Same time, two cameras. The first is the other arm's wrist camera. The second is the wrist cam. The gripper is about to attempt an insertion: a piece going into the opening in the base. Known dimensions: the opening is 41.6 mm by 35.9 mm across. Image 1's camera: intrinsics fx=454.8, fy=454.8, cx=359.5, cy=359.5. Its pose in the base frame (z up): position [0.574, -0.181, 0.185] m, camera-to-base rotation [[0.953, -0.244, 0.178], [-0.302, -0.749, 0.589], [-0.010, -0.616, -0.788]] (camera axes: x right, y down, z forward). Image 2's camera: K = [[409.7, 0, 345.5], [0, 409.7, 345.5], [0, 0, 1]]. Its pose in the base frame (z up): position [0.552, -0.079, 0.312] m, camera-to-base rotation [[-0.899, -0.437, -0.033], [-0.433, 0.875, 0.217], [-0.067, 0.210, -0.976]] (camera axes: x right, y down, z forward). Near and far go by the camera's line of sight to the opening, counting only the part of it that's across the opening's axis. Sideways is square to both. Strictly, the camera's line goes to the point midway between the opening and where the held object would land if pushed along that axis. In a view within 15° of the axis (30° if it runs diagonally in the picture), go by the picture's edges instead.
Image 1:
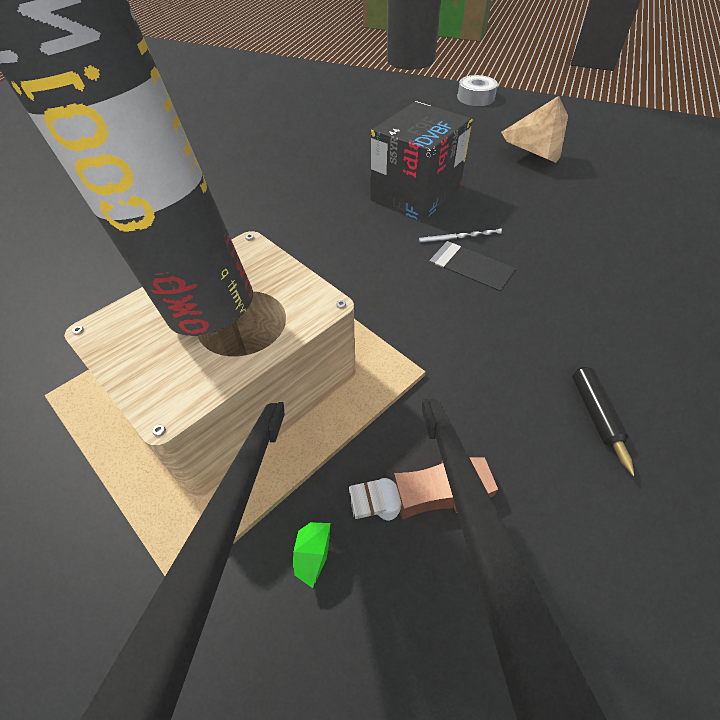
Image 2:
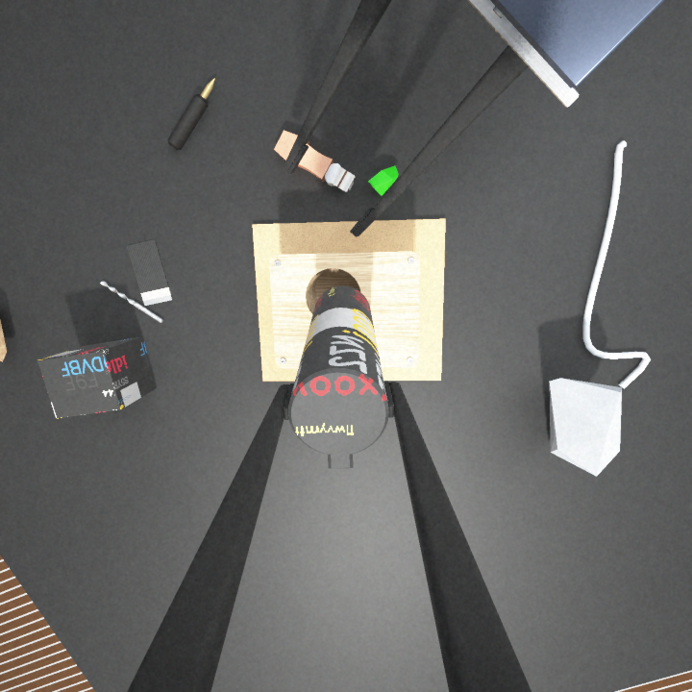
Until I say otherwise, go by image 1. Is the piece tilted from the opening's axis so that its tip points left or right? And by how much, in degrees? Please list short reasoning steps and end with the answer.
Tip at (210, 306)
50 mm back along its center line: (147, 187)
If it were straight, that would be at (167, 192)
The difference has a component of 18.9 px left
At about 3.34 px/mm, that's 18.9 / 3.34 = 5.7 mm
Its rear end leans asin(5.7 / 50) = 7° that way, so its tip points right
=> 7° right

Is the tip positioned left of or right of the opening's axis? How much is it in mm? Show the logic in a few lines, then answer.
Tip at (210, 306), opening at (241, 321)
Gap along the axis ≈ 6.4 mm
Pushed straight in, it lands at (215, 317)
Its miss has a component of 23.6 px left
Scale that way ≈ 2.53 px/mm
Offset = 23.6 / 2.53 = 9.3 mm
=> 9.3 mm left

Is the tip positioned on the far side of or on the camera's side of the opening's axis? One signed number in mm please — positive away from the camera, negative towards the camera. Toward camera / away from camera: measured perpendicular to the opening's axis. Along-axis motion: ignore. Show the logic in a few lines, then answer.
Tip at (210, 306), opening at (241, 321)
Gap along the axis ≈ 6.4 mm
Pushed straight in, it lands at (215, 317)
Its miss has a component of 12.0 px away from the camera
Scale that way ≈ 1.74 px/mm
Offset = 12.0 / 1.74 = 6.9 mm
=> 6.9

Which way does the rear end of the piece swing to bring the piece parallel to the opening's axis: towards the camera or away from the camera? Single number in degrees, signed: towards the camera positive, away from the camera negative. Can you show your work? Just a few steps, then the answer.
If it were straight, the piece would be seen about 48° from end-on
It's seen about 56° from end-on
Its rear end leans 56 - 48 = 8° away from the camera, so its tip points towards the camera
=> 8
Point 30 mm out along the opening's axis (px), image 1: (223, 263)
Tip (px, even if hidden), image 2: (342, 313)
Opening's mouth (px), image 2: (333, 296)
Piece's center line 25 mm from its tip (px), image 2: (342, 325)
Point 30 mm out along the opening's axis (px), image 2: (328, 301)
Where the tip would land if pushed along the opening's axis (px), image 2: (343, 311)

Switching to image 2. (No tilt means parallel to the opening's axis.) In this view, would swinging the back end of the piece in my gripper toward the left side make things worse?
No

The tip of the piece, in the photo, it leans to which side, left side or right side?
left
